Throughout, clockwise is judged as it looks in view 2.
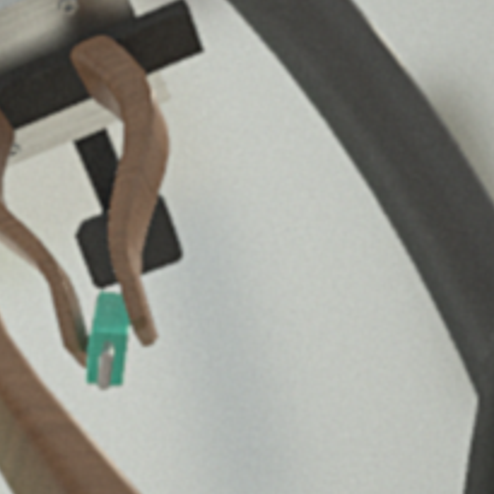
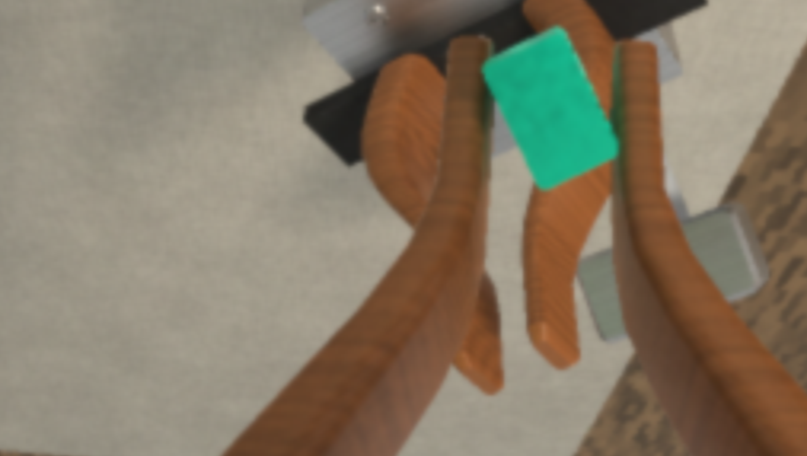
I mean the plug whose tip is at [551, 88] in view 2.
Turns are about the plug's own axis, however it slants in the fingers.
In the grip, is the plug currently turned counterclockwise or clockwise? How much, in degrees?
counterclockwise, 26.8°
